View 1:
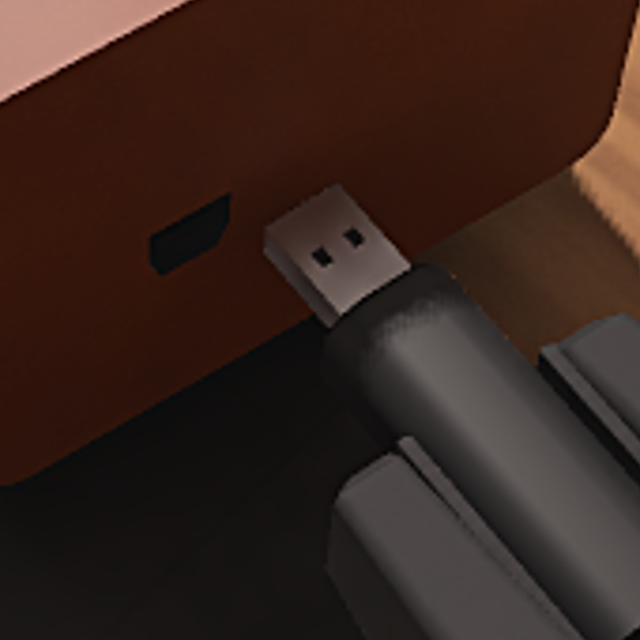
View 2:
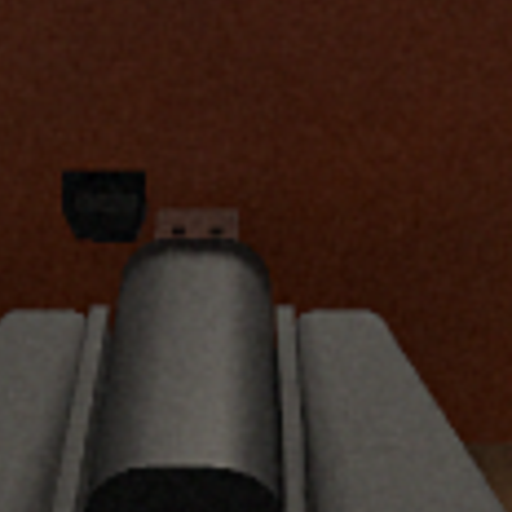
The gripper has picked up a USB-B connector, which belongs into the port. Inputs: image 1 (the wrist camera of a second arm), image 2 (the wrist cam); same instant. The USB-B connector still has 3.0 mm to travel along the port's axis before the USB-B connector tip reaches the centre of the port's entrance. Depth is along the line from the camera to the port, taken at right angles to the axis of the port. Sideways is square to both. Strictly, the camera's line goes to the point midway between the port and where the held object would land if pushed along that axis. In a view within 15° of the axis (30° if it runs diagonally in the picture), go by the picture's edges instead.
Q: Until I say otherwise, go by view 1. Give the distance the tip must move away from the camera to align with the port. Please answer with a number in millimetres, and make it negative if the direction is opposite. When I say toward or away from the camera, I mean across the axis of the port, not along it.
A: -6

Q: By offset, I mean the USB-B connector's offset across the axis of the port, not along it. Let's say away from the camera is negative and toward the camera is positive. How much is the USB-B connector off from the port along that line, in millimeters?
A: -6 mm

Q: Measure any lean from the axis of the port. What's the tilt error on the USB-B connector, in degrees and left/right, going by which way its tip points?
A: 2° left

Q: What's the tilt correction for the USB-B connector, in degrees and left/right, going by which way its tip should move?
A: 2° right
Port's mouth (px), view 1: (189,237)
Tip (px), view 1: (298,224)
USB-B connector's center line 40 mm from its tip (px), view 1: (579,550)
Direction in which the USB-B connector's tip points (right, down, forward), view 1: [-0.57, -0.73, 0.38]
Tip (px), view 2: (199,241)
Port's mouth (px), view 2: (104,206)
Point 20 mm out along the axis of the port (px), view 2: (76,294)
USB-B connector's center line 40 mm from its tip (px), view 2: (187,462)
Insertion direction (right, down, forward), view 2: [0.04, -0.38, 0.92]
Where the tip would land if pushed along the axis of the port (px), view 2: (200,229)
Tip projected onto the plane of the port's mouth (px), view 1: (280,201)
